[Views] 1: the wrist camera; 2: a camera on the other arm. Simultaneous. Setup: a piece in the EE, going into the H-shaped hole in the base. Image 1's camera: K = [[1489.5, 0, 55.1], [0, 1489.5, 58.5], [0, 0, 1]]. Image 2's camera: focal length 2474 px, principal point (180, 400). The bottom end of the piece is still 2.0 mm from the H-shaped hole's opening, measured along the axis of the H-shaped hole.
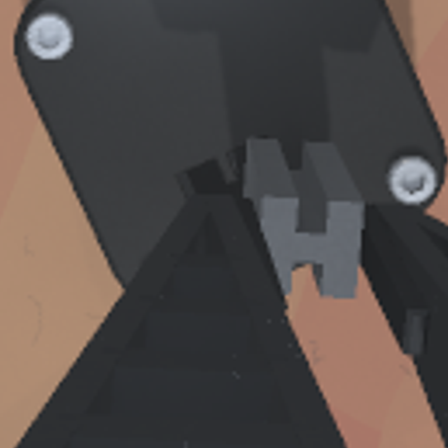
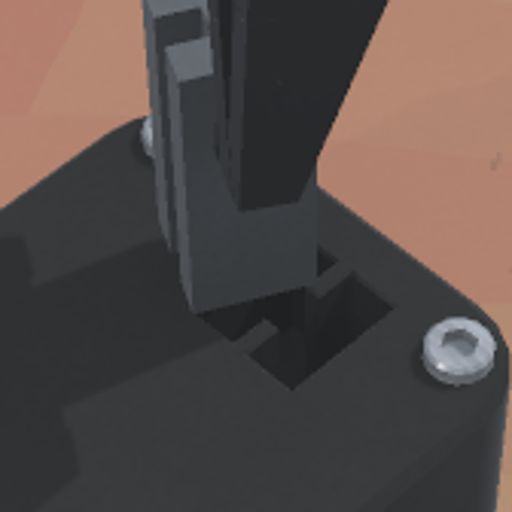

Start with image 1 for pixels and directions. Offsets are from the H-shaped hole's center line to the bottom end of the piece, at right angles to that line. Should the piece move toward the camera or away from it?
away
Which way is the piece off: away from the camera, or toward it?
toward
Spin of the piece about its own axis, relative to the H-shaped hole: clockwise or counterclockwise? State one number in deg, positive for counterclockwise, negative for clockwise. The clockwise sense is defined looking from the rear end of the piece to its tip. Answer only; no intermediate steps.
-27.5
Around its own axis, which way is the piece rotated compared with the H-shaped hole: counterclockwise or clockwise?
clockwise
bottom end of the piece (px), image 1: (287, 181)
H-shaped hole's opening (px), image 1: (240, 198)
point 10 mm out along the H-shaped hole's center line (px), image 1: (245, 222)
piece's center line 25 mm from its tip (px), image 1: (307, 243)
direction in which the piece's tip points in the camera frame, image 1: [0.07, -0.17, 0.98]
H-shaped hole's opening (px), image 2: (291, 306)
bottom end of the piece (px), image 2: (236, 251)
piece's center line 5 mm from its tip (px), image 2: (235, 211)
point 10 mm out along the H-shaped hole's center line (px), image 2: (291, 226)
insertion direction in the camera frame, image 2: [0.04, 0.59, 0.81]
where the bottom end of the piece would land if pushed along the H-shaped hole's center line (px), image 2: (237, 267)
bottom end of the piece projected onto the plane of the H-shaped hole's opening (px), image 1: (285, 177)
